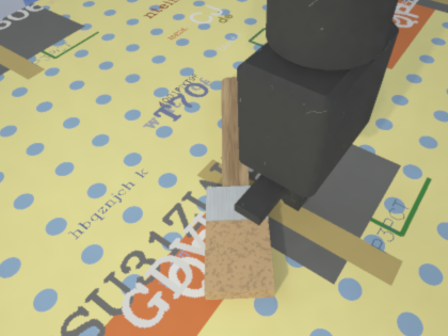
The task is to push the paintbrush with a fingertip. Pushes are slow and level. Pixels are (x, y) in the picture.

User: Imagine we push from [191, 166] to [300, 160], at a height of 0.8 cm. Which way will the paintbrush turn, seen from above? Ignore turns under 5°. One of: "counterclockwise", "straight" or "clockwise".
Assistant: clockwise
